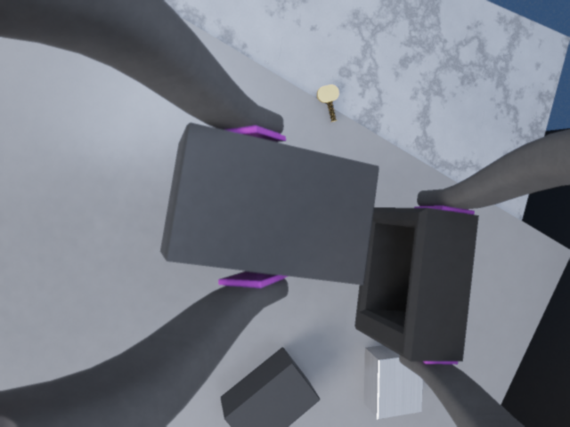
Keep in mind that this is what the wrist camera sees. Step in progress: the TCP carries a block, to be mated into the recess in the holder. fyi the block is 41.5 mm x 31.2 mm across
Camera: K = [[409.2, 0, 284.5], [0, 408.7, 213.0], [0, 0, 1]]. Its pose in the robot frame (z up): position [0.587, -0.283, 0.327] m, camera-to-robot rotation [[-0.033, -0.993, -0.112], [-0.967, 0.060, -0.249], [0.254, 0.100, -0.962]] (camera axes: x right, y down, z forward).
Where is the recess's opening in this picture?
(385, 270)
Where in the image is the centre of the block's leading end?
(351, 225)
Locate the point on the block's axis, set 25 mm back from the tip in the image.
(290, 214)
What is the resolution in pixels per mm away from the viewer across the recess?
1.3
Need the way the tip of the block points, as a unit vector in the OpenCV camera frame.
[0.93, 0.16, 0.32]
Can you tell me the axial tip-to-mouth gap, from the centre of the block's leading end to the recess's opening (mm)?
30
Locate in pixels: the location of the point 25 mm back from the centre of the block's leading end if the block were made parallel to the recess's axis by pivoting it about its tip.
(289, 217)
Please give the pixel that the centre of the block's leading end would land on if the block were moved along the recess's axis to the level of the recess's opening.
(416, 233)
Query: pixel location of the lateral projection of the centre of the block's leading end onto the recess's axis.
(324, 265)
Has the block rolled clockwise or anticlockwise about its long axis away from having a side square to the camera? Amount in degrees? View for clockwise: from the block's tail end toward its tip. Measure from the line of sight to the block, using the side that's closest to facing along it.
5° anticlockwise
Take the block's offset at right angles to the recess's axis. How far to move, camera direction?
20 mm away from the camera.
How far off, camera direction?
20 mm too close to the camera.
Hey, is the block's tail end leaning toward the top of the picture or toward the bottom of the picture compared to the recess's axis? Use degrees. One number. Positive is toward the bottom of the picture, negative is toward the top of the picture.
-3
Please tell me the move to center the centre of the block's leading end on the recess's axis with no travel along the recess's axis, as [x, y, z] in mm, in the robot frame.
[-19.2, 4.7, -17.7]
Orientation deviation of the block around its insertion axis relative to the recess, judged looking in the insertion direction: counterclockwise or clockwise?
counterclockwise
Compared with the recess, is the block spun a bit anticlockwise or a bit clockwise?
anticlockwise
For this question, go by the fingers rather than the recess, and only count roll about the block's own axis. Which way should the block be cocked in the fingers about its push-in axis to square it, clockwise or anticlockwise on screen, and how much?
clockwise, 2°
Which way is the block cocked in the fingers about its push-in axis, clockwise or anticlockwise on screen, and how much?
anticlockwise, 2°
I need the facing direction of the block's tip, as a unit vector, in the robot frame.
[-0.23, -0.97, -0.06]
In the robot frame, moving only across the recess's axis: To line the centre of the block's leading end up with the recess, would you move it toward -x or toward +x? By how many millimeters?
19 mm -x
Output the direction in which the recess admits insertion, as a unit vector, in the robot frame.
[-0.18, -0.98, -0.06]
